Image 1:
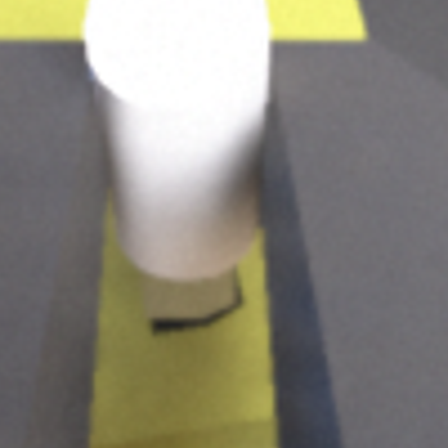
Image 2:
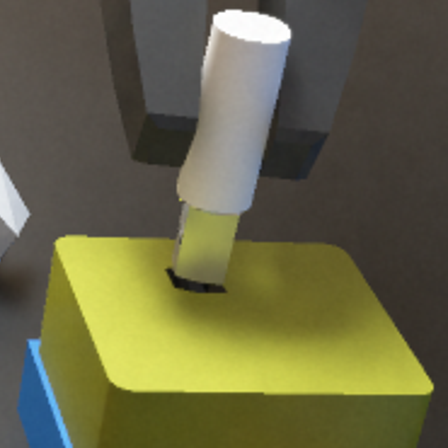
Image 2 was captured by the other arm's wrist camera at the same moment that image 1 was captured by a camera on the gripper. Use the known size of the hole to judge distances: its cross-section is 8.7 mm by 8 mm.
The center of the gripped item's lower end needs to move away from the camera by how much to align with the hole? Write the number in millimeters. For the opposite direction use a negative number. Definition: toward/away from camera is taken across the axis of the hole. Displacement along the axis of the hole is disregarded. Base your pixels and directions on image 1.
0.1
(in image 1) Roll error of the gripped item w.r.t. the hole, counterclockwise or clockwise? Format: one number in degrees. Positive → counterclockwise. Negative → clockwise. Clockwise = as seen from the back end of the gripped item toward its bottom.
-10
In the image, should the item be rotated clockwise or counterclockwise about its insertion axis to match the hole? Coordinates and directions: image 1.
counterclockwise
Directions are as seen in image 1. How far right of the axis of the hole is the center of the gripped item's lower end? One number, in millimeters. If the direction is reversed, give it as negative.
0.0
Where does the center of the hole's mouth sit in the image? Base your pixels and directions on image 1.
x=190, y=279
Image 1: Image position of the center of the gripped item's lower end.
x=190, y=274
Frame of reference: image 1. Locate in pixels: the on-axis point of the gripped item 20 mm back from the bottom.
x=184, y=165
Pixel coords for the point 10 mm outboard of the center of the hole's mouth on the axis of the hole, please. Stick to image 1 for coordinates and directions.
x=191, y=229
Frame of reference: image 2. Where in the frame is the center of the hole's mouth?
x=194, y=278
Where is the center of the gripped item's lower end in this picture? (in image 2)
x=196, y=270
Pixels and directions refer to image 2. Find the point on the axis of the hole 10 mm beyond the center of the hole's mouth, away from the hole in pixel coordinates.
x=206, y=219
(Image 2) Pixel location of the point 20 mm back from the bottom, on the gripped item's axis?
x=224, y=149
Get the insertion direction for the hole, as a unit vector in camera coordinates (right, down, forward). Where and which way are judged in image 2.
[-0.11, 0.82, 0.57]
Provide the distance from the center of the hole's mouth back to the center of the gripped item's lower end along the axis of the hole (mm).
1.3
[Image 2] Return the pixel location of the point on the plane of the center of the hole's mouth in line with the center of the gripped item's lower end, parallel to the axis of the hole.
x=195, y=278
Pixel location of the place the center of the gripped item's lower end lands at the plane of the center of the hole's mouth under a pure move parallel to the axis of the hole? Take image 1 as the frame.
x=190, y=280
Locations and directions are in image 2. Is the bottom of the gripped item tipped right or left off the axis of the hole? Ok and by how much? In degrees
1° left
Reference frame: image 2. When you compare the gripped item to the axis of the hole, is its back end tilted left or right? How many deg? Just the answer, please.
1° right
